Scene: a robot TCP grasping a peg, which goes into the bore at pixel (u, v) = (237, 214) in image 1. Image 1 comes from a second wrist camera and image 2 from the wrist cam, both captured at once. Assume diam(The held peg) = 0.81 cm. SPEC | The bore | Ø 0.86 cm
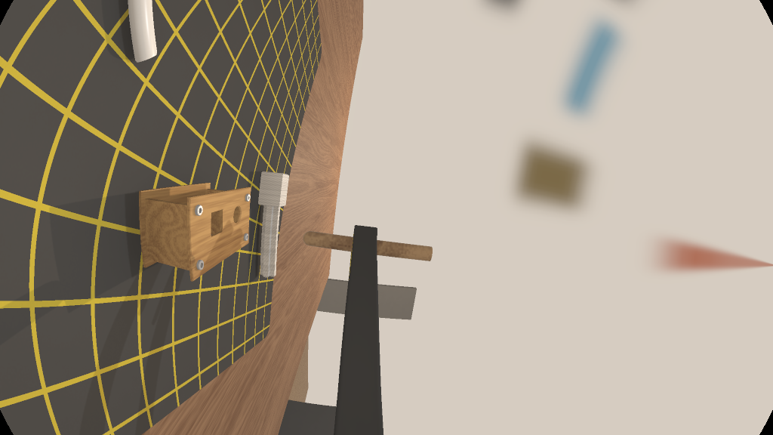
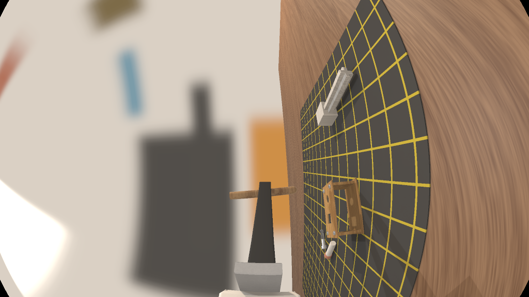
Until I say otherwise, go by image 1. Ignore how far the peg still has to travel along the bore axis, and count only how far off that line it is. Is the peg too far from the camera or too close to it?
Too far from the camera, by 13 mm.

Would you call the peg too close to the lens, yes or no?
No

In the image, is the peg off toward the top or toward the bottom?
Bottom

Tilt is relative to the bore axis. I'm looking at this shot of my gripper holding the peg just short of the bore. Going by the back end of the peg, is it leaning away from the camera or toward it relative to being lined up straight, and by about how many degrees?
Toward the camera, 4°

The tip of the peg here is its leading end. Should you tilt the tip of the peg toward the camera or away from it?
toward
